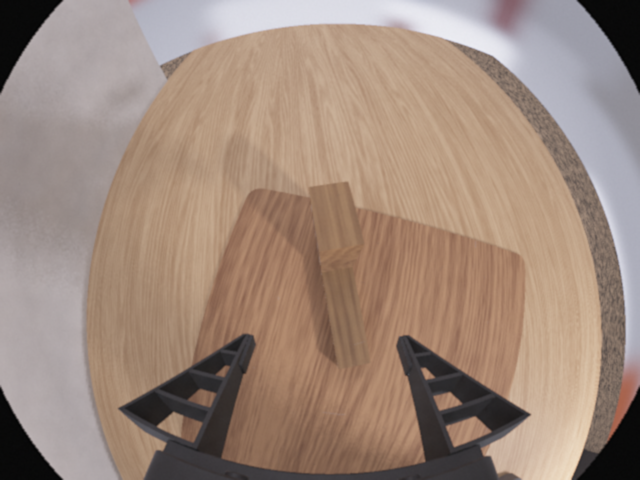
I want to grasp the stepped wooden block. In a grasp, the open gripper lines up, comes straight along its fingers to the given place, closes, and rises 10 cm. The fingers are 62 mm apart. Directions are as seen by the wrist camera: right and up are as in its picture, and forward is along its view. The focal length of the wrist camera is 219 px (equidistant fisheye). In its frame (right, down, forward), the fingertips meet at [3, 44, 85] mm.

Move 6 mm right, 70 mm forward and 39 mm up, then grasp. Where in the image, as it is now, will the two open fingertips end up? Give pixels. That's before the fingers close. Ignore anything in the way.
[288, 246] and [375, 246]

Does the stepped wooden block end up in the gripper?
Yes.
